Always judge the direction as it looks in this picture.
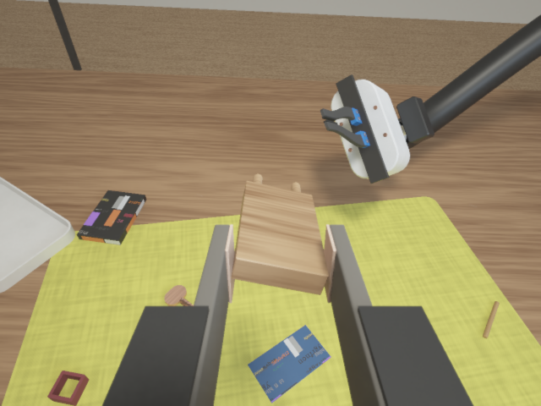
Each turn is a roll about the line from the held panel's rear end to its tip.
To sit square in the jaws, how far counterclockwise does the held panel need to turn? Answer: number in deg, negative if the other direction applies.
13.8
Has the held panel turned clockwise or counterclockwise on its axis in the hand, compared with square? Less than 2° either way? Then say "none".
clockwise
